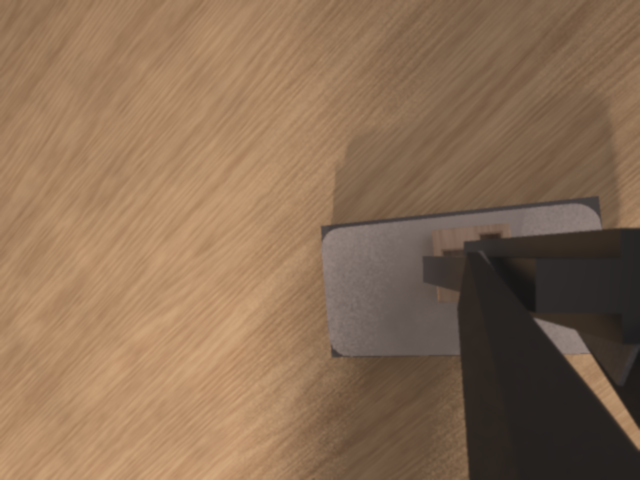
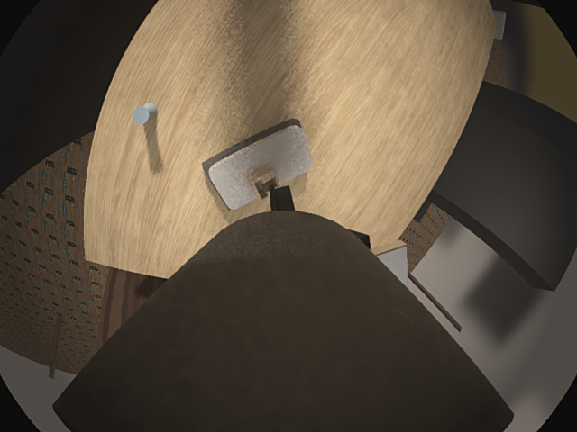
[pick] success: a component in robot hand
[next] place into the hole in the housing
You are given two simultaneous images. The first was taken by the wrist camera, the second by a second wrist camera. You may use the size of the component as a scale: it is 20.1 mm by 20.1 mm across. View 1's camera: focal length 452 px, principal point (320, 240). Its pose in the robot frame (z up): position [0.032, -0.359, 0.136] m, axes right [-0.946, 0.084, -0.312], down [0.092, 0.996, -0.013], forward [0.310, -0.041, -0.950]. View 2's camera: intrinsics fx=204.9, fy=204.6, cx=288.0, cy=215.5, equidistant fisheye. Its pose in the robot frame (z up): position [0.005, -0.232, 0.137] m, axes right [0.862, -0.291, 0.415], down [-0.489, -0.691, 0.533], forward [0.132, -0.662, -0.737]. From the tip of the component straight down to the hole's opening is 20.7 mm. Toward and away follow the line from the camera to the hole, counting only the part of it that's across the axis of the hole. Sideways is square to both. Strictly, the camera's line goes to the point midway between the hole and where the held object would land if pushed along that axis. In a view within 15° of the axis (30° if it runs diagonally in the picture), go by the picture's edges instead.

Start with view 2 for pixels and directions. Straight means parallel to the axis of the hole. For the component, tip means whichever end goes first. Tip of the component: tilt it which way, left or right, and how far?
17° to the left

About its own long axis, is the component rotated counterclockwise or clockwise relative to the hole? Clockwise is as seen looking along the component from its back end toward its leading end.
clockwise

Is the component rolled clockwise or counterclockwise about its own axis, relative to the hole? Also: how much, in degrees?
5 degrees clockwise

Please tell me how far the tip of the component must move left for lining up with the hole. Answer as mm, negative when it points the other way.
8.0
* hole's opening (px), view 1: (473, 263)
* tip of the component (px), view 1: (450, 269)
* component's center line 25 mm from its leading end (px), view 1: (474, 271)
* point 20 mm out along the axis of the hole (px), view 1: (473, 265)
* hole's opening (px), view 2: (267, 186)
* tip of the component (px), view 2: (280, 191)
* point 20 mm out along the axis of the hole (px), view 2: (273, 195)
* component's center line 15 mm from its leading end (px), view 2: (282, 199)
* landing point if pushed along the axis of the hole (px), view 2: (273, 183)
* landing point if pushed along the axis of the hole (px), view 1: (452, 266)

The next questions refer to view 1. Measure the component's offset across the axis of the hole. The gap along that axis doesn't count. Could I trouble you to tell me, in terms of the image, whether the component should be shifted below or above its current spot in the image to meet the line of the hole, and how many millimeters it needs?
Above, 1.3 mm

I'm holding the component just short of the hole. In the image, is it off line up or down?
down

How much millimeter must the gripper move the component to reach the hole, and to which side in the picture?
8.0 mm to the right

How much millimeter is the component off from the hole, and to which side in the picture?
8.0 mm to the left
